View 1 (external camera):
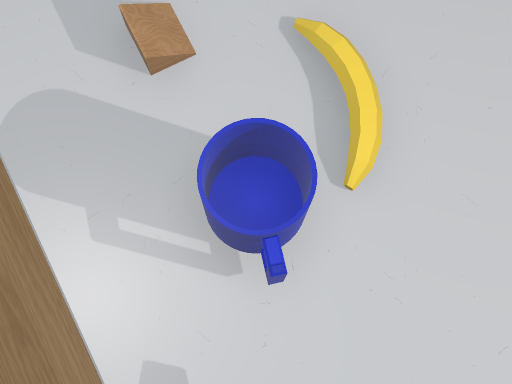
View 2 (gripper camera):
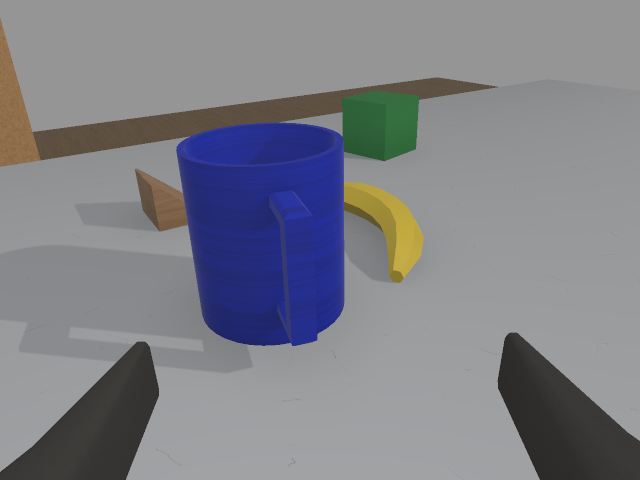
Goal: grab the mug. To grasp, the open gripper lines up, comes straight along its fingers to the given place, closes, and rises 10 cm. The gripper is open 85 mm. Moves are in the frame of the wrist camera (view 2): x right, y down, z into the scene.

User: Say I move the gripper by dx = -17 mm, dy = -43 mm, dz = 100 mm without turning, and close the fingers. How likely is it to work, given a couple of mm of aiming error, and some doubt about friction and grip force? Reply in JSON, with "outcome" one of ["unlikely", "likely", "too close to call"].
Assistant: {"outcome": "likely"}

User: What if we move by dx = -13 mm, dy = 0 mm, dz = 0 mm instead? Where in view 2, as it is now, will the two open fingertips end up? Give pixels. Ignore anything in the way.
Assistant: (101, 367) and (448, 359)

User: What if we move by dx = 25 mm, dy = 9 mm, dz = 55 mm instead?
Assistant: (274, 352) and (514, 346)
